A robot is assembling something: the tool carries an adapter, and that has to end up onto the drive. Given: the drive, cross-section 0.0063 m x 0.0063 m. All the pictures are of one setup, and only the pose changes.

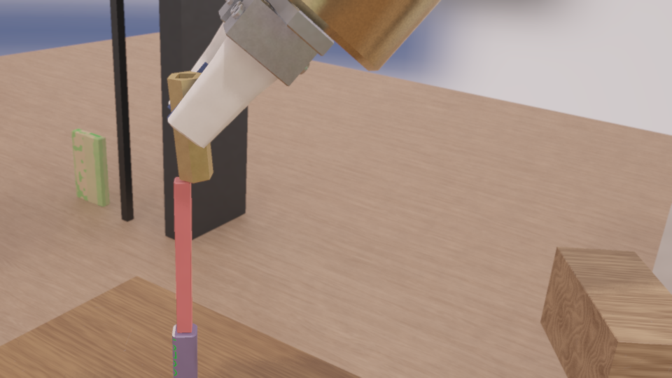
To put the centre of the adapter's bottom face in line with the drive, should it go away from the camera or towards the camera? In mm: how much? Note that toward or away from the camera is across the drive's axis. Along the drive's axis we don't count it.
0.1 mm towards
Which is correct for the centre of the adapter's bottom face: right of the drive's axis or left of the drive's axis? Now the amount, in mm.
5.5 mm right
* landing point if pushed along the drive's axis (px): [196, 179]

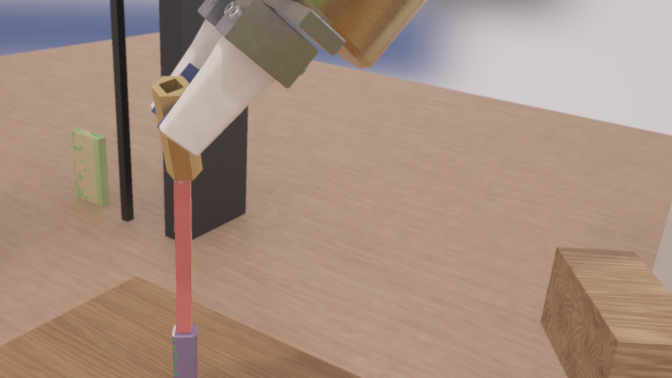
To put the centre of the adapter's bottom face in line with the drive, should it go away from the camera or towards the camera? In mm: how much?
0.7 mm away
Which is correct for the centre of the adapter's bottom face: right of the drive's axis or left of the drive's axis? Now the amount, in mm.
1.0 mm right
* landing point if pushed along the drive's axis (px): [185, 180]

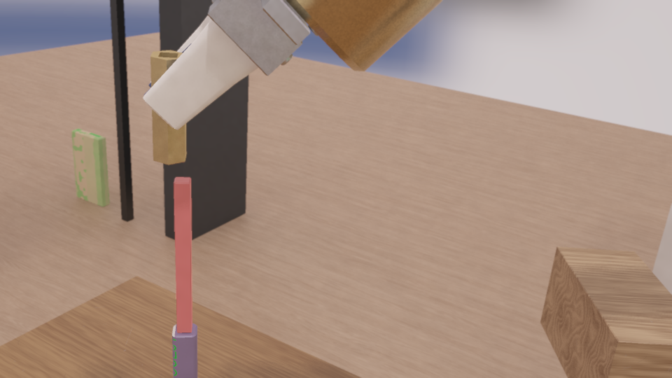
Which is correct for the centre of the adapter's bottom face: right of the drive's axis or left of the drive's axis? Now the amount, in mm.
4.6 mm left
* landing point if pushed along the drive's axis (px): [170, 179]

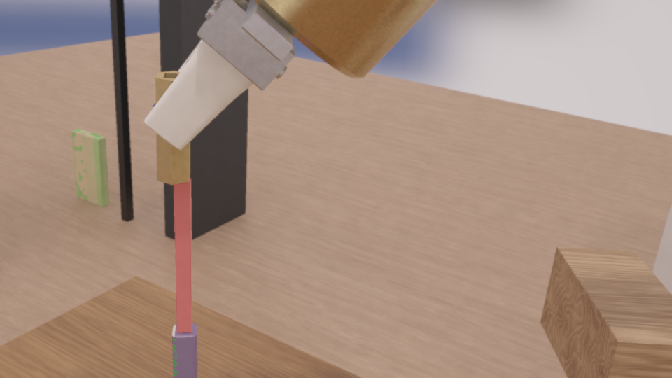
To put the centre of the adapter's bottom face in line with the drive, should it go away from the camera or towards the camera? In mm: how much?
2.7 mm away
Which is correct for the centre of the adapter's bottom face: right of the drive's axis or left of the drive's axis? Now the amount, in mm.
3.4 mm left
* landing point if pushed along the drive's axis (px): [173, 182]

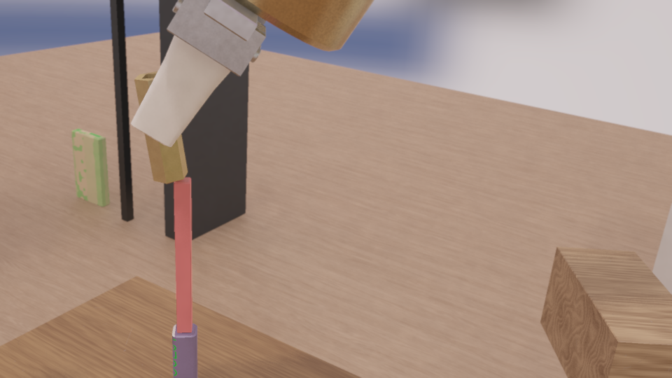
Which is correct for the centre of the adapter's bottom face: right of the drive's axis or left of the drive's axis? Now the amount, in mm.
4.5 mm left
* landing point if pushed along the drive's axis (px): [170, 179]

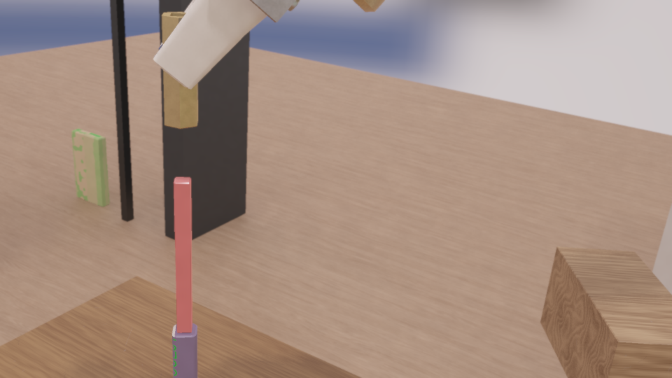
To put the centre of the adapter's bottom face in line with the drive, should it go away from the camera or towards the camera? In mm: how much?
0.0 mm
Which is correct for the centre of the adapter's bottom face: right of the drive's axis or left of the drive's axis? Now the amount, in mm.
0.0 mm
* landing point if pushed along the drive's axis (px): [182, 179]

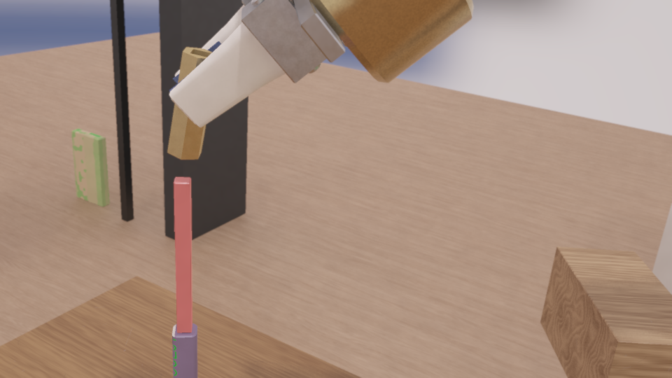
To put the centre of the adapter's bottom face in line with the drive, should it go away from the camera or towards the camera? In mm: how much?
2.0 mm towards
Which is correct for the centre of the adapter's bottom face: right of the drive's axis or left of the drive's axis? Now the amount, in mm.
0.9 mm right
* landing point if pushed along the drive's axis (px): [184, 177]

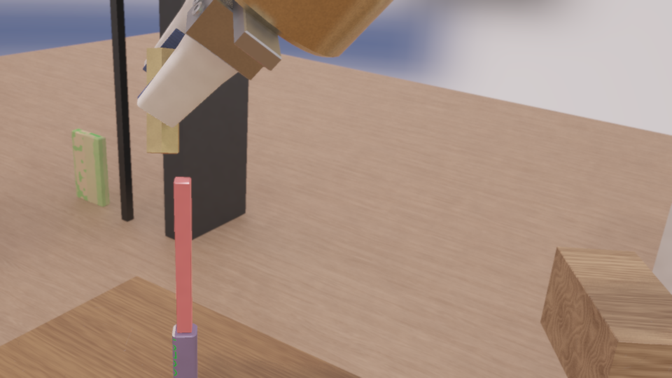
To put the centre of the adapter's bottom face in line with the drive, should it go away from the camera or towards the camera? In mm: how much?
8.6 mm towards
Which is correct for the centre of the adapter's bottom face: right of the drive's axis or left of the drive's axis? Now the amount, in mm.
7.4 mm left
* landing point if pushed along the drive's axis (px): [163, 172]
